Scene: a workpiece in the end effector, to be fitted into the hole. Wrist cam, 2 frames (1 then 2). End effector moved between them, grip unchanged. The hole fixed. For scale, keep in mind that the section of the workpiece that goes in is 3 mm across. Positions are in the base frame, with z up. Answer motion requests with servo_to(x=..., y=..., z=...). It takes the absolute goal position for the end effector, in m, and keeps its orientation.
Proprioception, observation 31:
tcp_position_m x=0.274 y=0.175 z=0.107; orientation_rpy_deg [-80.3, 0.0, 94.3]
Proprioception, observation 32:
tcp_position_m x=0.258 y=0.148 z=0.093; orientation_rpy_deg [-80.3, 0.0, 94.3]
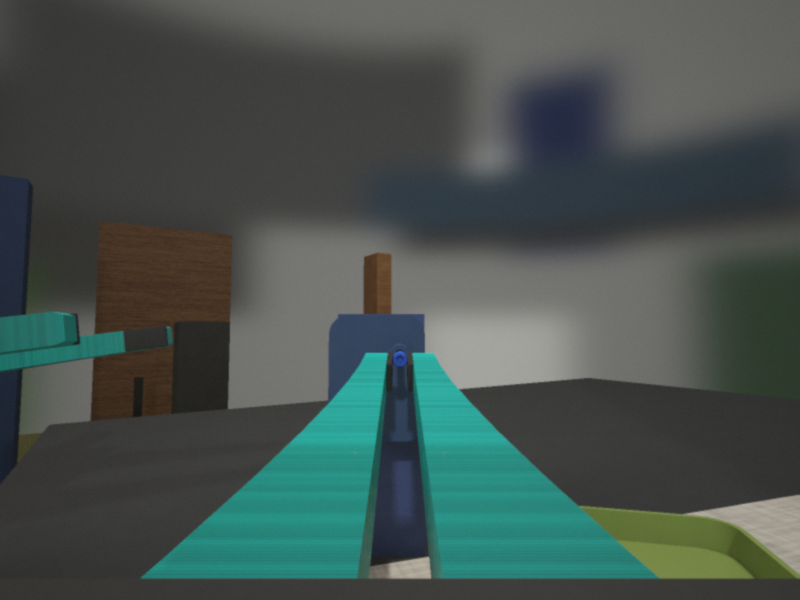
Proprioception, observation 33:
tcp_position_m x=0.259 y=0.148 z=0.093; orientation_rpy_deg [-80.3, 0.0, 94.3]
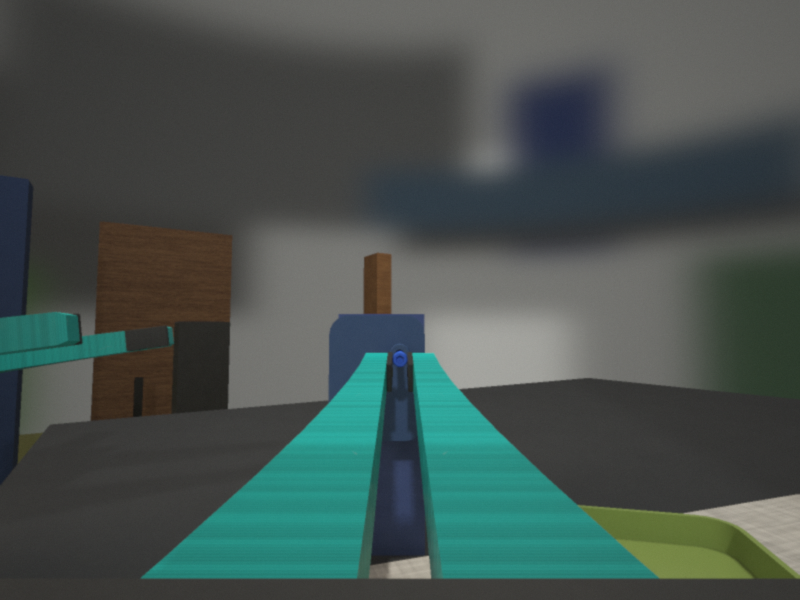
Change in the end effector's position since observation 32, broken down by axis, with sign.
x=0.001 y=0.000 z=0.000

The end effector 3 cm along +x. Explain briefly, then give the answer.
Now at x=0.259 y=0.148 z=0.093
Move by x=0.030 y=0.000 z=0.000
x: 0.259 + 0.030 = 0.289
y: 0.148 + 0.000 = 0.148
z: 0.093 + 0.000 = 0.093
Answer: servo_to(x=0.289, y=0.148, z=0.093)
